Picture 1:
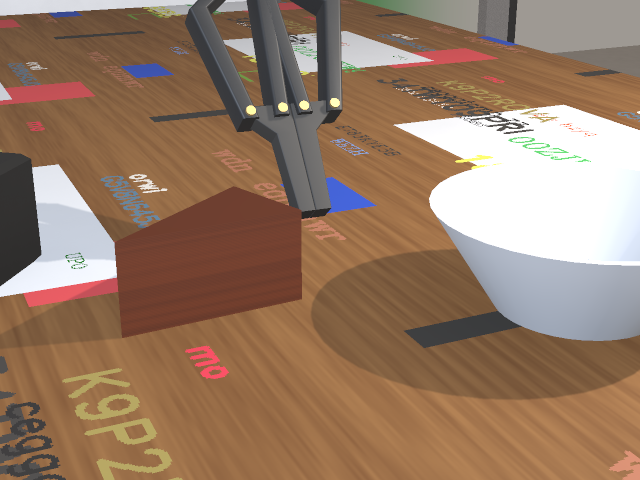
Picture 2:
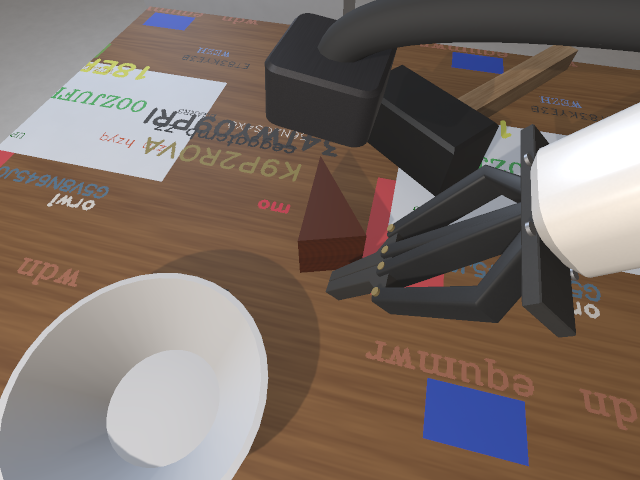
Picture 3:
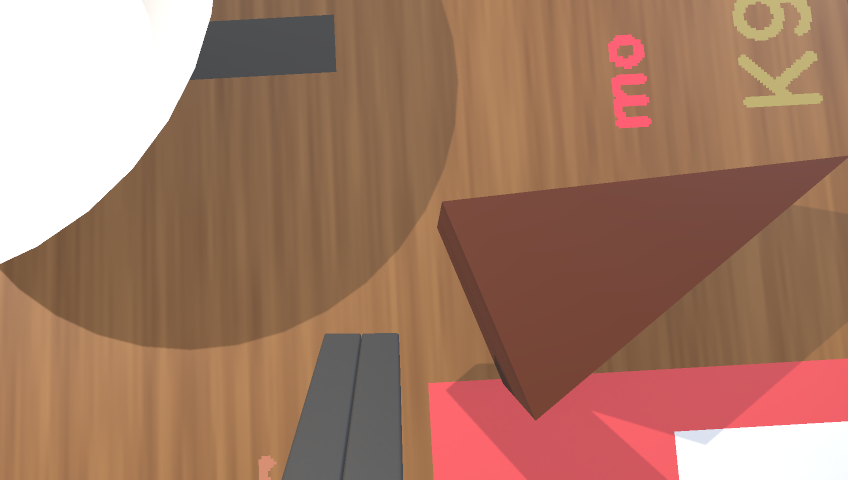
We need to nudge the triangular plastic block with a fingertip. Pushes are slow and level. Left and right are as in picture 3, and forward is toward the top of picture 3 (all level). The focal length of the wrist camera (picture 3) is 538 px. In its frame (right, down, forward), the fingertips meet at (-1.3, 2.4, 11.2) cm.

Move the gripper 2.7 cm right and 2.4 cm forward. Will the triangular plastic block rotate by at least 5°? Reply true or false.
true

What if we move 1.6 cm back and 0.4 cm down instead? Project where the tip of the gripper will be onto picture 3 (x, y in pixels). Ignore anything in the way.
(364, 427)

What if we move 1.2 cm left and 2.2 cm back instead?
(302, 463)

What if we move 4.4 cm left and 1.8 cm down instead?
(189, 345)
